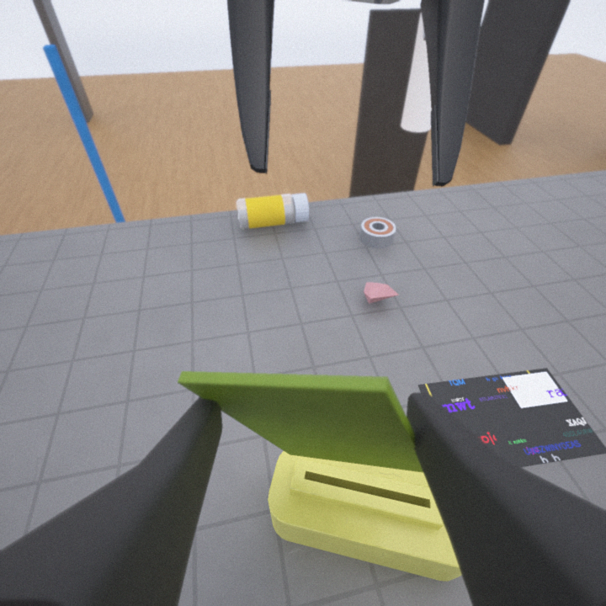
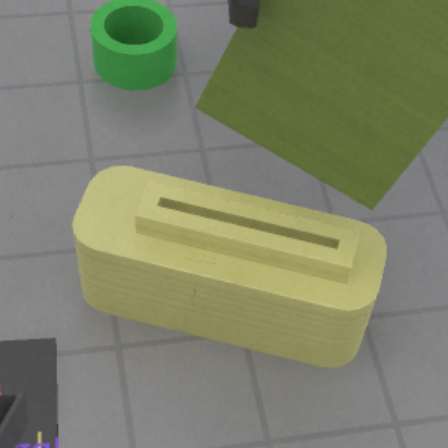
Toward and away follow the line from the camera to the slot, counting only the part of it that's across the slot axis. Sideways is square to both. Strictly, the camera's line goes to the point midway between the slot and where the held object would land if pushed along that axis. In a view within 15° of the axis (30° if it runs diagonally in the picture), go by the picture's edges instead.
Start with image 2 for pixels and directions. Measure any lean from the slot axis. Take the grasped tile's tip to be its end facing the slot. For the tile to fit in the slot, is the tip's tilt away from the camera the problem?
No

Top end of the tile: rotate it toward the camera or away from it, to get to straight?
Toward

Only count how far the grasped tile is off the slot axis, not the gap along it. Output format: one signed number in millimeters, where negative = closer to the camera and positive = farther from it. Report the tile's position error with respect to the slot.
-1.0

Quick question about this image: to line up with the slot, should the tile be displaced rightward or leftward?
It should be displaced leftward.

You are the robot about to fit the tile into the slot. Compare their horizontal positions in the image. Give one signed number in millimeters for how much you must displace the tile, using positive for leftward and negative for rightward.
+7.5 mm

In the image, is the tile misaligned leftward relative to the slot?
No

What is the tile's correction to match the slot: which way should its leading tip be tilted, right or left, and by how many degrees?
Right, 22 degrees

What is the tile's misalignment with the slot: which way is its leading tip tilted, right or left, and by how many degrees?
Left, 22 degrees

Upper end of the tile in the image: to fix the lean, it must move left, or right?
left

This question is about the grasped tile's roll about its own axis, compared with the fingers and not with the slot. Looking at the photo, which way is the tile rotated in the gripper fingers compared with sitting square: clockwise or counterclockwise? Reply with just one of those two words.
clockwise

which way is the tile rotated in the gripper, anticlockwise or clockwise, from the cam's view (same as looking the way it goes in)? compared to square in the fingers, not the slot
clockwise
